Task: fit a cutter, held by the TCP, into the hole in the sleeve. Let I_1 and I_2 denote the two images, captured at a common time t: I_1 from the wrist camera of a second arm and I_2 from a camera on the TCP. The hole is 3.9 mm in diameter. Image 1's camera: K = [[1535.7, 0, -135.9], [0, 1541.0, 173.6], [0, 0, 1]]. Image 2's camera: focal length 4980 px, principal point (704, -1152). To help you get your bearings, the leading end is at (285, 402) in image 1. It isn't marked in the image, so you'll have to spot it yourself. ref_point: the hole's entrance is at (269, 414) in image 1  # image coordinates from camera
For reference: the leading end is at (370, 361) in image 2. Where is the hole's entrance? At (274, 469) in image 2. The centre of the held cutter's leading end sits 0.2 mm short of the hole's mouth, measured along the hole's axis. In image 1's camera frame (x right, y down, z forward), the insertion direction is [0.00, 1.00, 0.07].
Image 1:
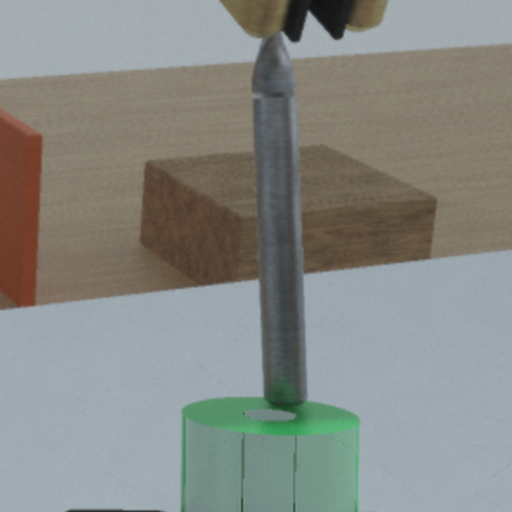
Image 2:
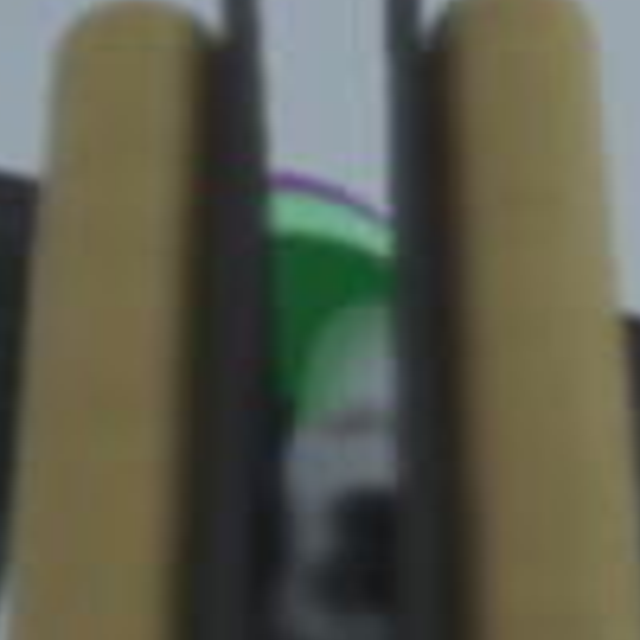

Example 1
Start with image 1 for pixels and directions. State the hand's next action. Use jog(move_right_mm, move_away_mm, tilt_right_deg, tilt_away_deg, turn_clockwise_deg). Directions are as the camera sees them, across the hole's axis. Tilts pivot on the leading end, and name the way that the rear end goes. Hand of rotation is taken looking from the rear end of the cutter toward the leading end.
jog(-1.2, -3.7, 3, 2, 0)
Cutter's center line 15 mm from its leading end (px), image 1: (278, 208)
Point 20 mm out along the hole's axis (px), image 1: (273, 147)
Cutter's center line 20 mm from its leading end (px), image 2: (360, 454)
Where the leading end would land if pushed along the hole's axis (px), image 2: (370, 360)
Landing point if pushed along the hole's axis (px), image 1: (285, 405)
